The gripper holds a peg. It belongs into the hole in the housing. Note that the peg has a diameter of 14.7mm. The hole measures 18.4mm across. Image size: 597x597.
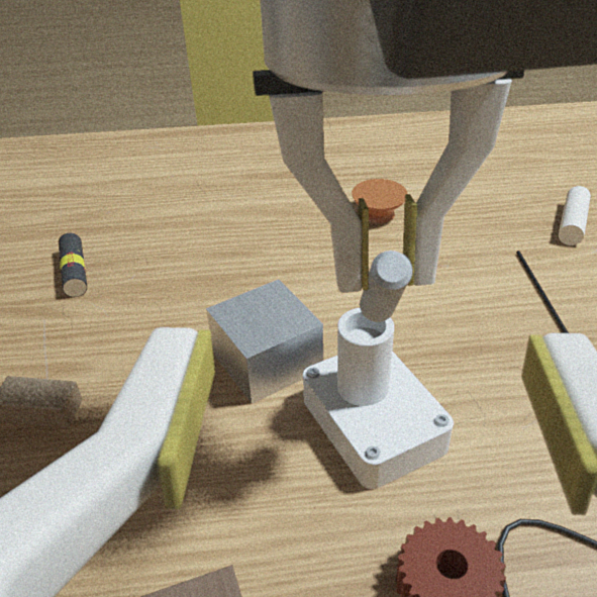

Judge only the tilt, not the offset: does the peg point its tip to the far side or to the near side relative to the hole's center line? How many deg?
30° to the far side
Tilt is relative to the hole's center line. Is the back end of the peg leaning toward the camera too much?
Yes
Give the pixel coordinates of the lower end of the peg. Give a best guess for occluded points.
(376, 306)
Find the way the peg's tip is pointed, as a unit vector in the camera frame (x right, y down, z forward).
[-0.06, 0.31, 0.95]
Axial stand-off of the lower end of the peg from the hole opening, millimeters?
22.6 mm
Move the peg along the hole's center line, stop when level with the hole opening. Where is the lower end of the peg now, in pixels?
(374, 346)
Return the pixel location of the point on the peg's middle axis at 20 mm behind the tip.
(383, 289)
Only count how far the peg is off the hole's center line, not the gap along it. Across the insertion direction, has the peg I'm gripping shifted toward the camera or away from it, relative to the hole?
It has shifted toward the camera.
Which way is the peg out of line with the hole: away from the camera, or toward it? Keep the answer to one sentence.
It is out of line toward the camera.
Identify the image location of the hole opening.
(365, 325)
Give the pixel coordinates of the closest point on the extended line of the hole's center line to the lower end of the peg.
(367, 285)
